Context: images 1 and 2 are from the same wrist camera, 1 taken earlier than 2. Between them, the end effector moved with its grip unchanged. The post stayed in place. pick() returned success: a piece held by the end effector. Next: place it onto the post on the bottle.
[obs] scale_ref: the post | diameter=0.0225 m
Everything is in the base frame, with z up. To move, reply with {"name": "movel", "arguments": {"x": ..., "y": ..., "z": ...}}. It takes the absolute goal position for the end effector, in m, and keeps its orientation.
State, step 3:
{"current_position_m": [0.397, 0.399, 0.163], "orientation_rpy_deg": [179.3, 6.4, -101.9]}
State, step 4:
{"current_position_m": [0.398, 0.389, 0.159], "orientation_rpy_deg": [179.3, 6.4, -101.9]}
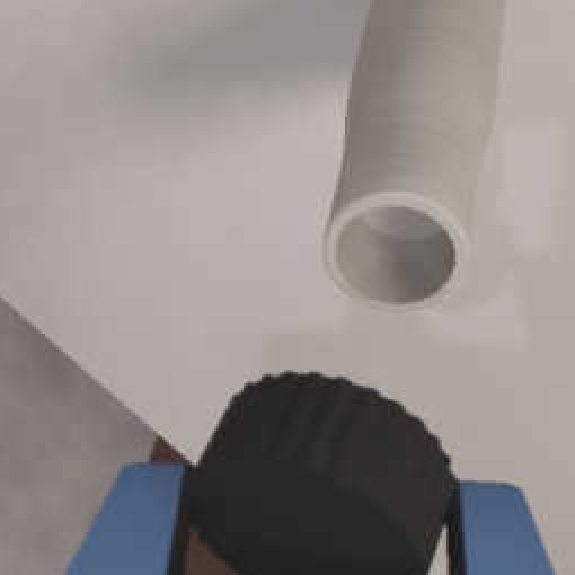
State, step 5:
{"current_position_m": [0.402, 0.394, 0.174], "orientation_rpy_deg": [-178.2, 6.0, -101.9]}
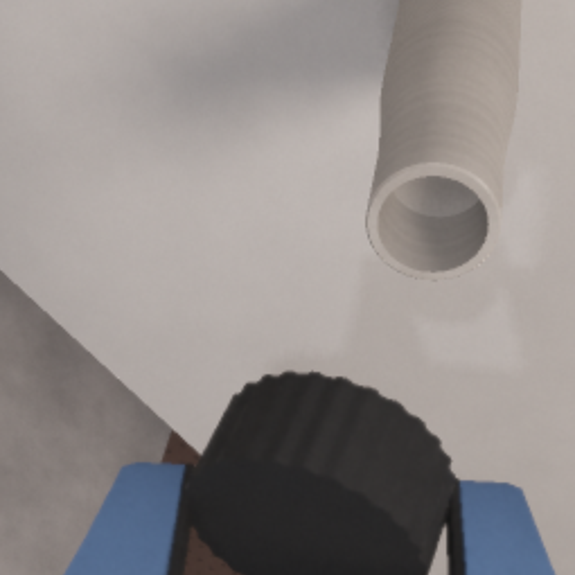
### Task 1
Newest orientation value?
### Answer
[-178.2, 6.0, -101.9]

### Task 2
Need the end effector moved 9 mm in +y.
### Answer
{"name": "movel", "arguments": {"x": 0.402, "y": 0.403, "z": 0.174}}

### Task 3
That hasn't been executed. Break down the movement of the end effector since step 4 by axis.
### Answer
[0.004, 0.005, 0.015]
